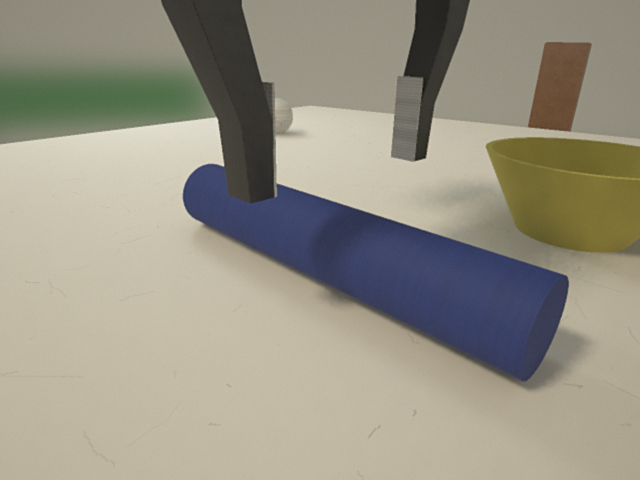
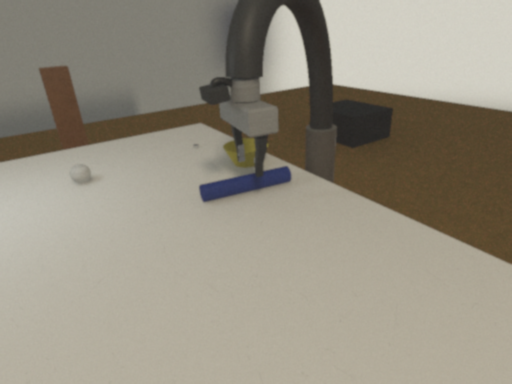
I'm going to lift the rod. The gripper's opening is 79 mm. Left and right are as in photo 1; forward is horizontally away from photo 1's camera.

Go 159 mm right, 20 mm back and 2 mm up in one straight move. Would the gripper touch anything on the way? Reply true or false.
false
